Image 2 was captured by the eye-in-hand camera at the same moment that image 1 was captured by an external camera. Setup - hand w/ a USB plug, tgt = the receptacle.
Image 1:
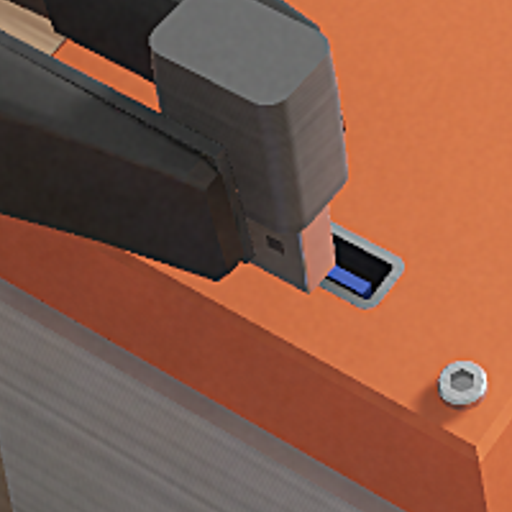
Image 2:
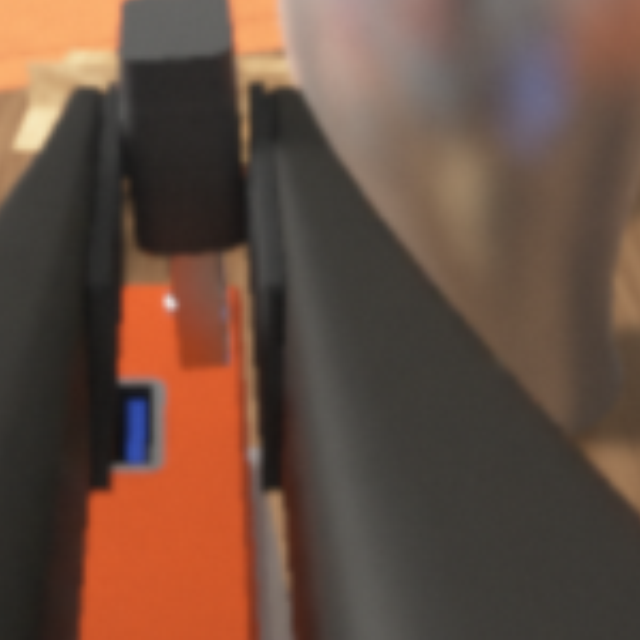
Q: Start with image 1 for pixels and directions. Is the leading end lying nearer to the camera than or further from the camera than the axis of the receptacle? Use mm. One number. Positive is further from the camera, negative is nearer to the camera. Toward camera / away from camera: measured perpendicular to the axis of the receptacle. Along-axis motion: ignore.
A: -4.4
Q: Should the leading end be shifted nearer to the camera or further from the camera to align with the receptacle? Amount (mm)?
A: Further, 4.4 mm
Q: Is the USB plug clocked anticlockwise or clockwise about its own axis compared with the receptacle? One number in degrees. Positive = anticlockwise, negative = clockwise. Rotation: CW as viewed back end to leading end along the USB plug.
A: 0
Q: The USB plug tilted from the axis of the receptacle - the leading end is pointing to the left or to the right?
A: Left
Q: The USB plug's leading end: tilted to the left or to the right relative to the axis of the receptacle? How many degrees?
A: Left, 3°
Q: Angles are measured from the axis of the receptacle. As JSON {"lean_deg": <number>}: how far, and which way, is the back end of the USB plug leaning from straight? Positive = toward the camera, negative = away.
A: {"lean_deg": -4}
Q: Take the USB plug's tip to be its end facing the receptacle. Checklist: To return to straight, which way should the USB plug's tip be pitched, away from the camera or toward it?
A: The tip should be pitched 4° away from the camera.
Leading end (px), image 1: [273, 253]
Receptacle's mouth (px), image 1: [331, 257]
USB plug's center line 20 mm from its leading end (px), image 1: [251, 119]
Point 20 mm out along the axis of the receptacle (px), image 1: [305, 142]
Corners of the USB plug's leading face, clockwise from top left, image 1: [238, 211], [337, 264], [309, 296], [209, 242]
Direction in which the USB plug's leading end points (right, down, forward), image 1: [0.04, 0.67, 0.74]
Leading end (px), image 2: [204, 332]
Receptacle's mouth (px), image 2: [127, 423]
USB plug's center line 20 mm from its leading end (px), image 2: [185, 131]
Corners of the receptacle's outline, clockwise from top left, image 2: [103, 384], [154, 384], [152, 464], [97, 464]
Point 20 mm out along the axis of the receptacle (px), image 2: [124, 229]
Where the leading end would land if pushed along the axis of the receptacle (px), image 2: [204, 426]
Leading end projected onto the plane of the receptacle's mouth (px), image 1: [287, 307]
